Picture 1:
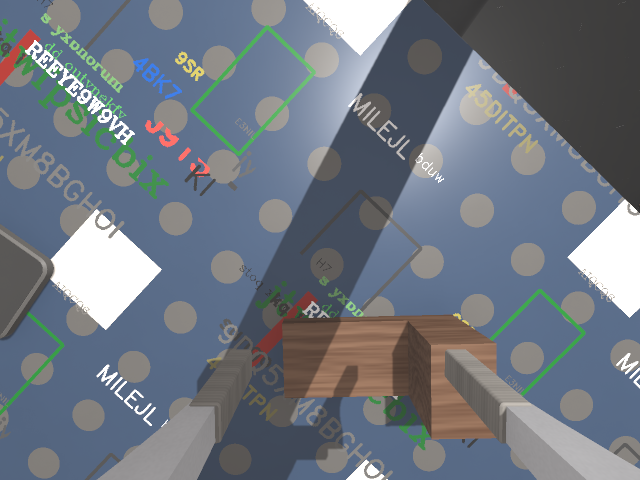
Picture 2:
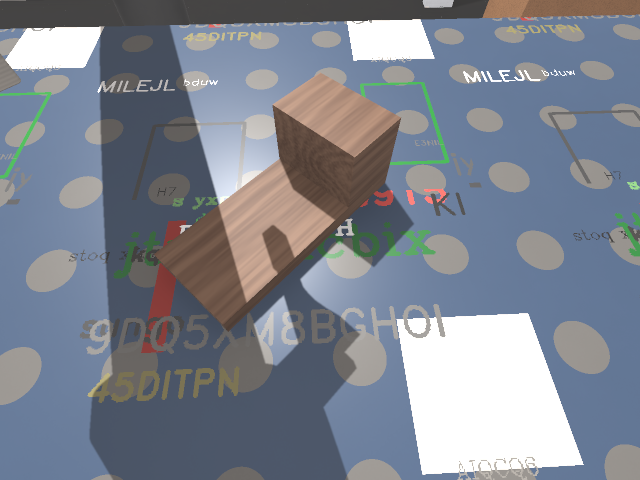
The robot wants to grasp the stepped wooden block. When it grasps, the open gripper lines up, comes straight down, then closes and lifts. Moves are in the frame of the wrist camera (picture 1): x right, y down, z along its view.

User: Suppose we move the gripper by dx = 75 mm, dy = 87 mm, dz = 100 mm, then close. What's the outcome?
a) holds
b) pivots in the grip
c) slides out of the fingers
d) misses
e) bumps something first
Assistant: d

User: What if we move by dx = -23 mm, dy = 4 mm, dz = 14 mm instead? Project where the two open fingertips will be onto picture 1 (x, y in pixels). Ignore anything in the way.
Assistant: [209, 357] and [377, 357]

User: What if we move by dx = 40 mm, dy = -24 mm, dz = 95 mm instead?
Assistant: [337, 271] and [436, 271]

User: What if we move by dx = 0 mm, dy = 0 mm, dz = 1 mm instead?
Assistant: [252, 362] and [443, 362]

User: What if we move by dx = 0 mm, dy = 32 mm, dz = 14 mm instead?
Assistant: [260, 420] and [428, 420]
